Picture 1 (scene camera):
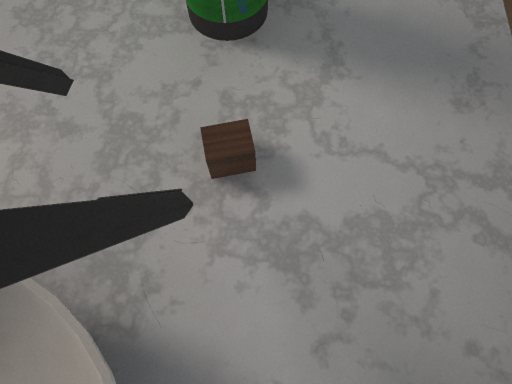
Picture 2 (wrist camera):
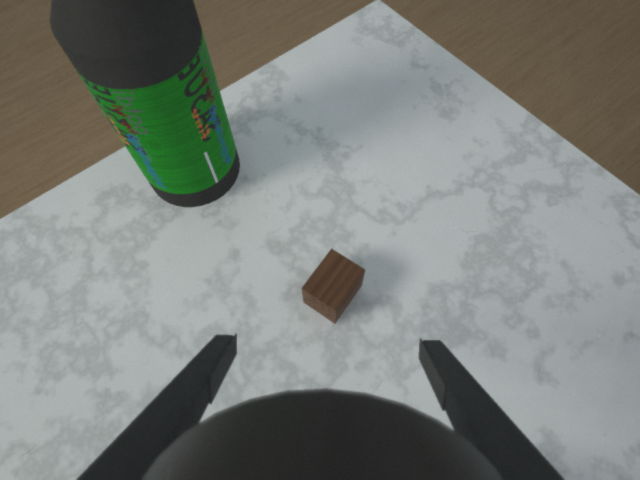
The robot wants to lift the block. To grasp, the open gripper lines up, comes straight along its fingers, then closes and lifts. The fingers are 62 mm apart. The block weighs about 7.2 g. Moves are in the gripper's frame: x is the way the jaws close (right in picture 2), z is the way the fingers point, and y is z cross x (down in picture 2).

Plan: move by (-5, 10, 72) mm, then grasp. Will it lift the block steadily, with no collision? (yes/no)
no
